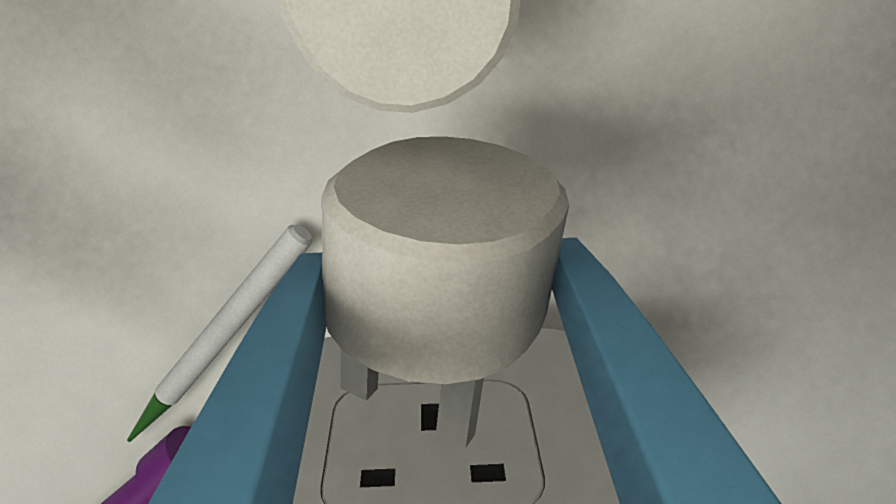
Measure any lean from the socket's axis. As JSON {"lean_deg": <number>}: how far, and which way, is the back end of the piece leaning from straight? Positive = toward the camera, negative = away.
{"lean_deg": 4}

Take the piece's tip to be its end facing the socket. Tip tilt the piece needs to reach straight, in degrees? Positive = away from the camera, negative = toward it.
-4°

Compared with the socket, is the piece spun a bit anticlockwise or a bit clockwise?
clockwise

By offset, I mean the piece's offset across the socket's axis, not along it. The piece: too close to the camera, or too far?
Too far

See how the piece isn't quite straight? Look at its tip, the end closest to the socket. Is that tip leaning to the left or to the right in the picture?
Left

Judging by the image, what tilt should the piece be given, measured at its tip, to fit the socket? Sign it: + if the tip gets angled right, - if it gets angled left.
6°
